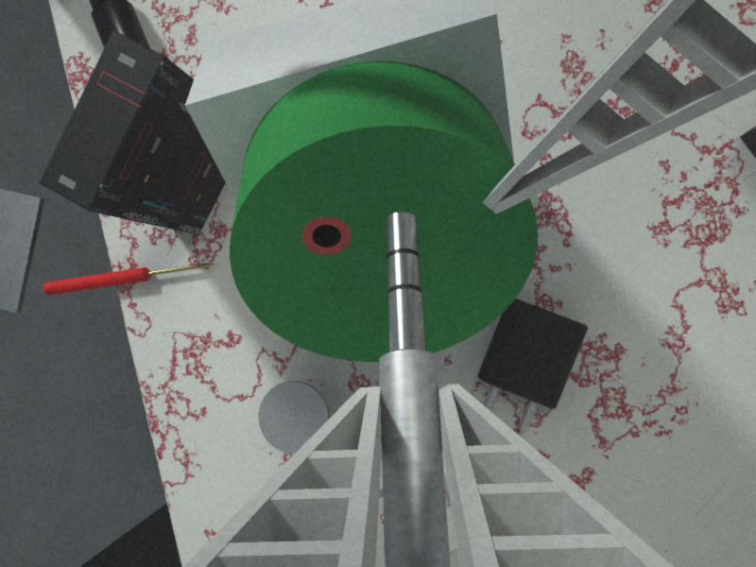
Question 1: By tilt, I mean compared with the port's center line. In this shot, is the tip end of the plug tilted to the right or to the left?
It's tilted to the right.
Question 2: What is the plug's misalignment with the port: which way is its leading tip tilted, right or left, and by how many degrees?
Right, 3 degrees
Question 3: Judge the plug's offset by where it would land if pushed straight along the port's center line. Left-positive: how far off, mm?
-16.4 mm
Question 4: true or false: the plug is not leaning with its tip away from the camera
true
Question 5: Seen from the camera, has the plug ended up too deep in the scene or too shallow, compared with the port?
Too shallow
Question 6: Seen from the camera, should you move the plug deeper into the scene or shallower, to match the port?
Deeper
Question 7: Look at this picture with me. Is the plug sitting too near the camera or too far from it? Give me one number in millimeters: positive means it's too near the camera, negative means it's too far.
+14.7 mm
